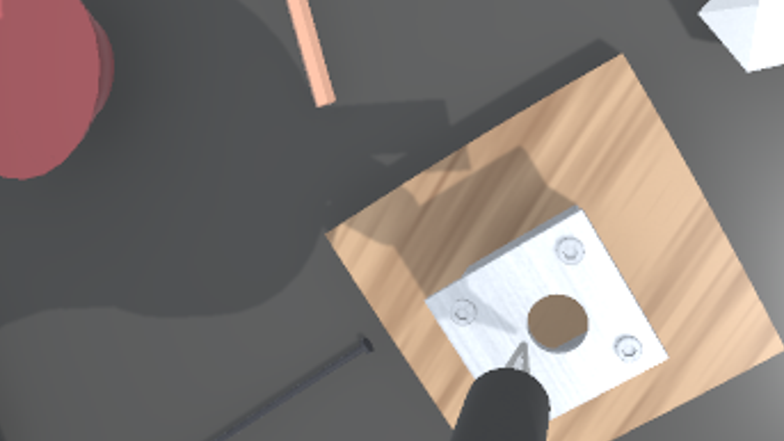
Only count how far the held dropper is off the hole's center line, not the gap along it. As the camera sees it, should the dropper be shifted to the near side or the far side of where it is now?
the near side
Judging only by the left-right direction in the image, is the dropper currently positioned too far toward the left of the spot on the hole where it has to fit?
Yes
